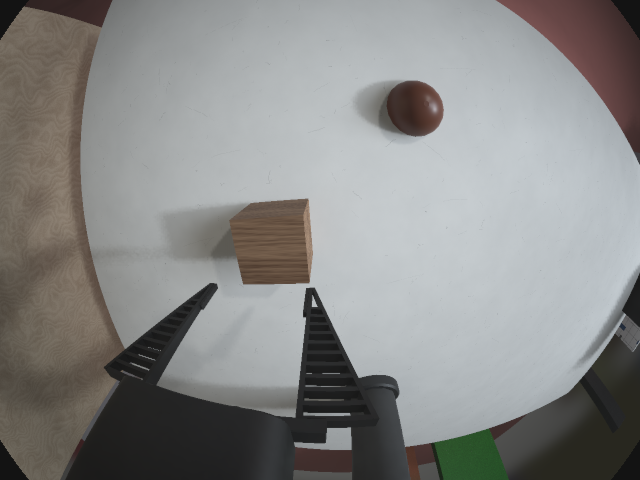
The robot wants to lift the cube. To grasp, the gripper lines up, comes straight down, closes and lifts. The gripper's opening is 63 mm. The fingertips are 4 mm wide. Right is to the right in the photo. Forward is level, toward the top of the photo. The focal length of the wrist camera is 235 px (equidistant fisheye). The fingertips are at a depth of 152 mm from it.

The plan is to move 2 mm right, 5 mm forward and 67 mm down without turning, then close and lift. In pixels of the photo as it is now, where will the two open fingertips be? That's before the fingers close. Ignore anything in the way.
(247, 242) and (314, 243)

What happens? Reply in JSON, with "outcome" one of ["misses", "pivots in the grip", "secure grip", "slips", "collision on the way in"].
{"outcome": "secure grip"}
